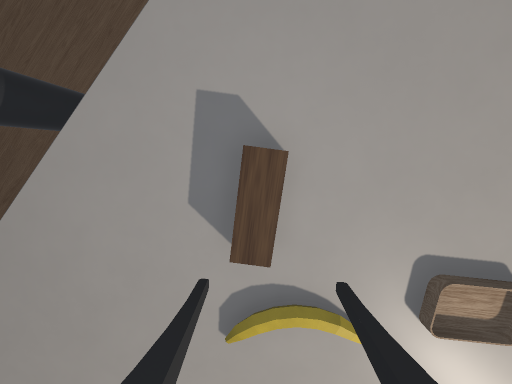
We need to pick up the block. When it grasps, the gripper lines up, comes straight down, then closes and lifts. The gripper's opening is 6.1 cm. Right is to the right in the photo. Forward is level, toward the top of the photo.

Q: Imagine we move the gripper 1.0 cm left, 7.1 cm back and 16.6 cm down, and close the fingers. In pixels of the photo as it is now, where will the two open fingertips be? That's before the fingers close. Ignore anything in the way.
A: [233, 256] and [281, 257]

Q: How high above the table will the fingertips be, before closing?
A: 1.1 cm

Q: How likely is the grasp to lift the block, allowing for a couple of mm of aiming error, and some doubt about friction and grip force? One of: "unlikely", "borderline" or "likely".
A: unlikely
